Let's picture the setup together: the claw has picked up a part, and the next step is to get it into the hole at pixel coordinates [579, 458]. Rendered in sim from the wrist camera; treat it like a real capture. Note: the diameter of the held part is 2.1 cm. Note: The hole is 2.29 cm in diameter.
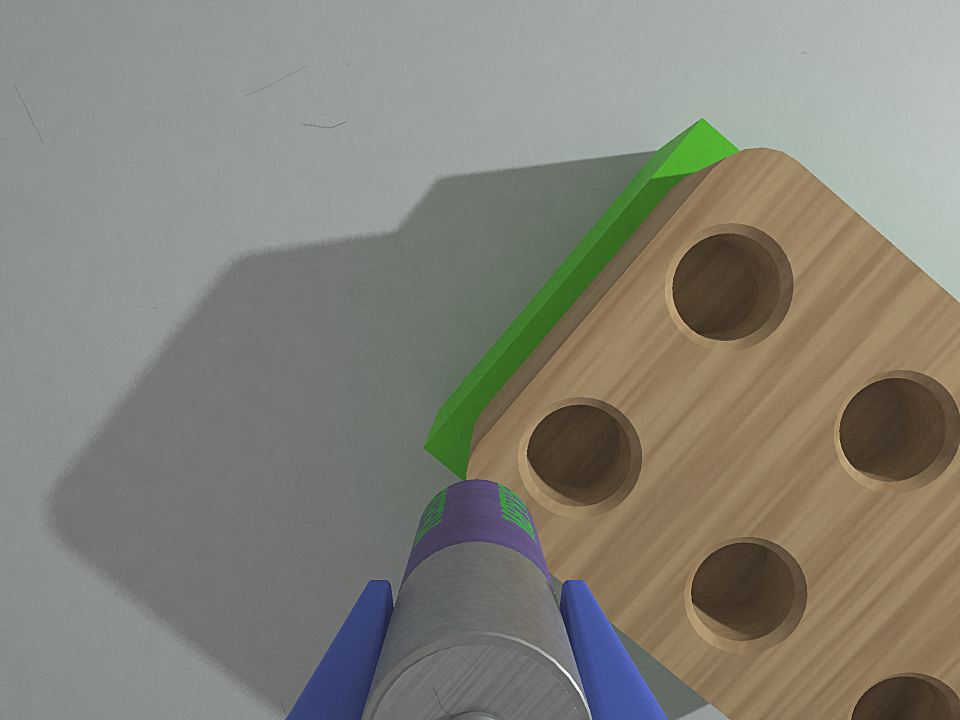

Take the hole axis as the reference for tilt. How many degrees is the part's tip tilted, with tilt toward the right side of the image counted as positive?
-2.2°
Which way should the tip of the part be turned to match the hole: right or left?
Right
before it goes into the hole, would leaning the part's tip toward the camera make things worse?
no
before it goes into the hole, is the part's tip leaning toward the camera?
no
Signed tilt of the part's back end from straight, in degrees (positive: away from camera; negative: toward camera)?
-4.3°
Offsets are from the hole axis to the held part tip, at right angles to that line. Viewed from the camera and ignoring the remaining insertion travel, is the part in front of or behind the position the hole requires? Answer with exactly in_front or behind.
behind
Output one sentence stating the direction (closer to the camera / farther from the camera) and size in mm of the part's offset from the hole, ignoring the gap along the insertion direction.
The part is 3 mm farther from the camera.
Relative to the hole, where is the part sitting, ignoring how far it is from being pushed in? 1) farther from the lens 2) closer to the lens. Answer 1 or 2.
1
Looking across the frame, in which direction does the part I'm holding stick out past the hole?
To the left.
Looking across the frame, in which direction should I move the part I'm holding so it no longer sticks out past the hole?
To the right.
